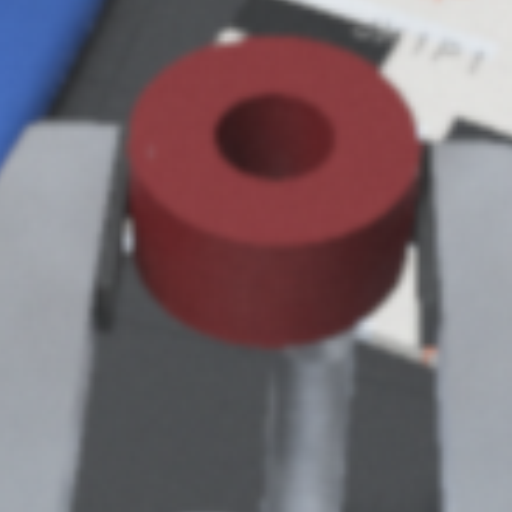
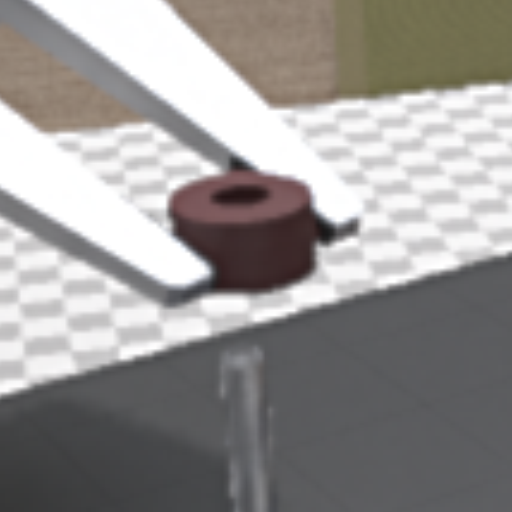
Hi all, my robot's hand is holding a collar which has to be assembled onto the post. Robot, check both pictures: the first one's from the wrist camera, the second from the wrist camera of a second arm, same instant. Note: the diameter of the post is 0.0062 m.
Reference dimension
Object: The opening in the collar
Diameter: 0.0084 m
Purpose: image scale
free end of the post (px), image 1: [315, 322]
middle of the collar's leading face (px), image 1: [269, 242]
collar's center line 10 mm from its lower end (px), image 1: [274, 145]
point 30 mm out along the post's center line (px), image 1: [335, 32]
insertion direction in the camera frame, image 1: [-0.01, 0.72, 0.69]
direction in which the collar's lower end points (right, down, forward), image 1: [-0.01, 0.72, 0.69]
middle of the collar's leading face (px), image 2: [247, 268]
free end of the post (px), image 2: [241, 350]
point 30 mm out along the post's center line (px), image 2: [223, 148]
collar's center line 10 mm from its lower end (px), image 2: [241, 201]
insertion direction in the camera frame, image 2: [0.05, 0.90, 0.43]
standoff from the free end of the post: 10.7 mm
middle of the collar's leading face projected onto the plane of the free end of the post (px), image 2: [253, 338]
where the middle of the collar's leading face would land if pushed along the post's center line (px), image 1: [264, 339]
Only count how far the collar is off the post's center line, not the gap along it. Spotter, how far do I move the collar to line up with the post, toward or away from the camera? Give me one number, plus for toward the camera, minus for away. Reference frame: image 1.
-1.9 mm
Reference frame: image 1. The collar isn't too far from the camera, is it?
No, it isn't.
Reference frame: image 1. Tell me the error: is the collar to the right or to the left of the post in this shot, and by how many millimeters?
To the left, 3.7 millimeters
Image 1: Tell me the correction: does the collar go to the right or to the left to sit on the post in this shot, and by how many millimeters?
To the right, 3.7 millimeters
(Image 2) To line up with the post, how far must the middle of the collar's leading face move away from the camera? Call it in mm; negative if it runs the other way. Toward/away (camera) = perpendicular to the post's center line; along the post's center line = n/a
-3.7
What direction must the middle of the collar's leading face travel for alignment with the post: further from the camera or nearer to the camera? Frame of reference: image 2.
nearer
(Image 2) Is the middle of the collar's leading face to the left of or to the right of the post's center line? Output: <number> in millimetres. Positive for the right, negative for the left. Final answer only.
1.7
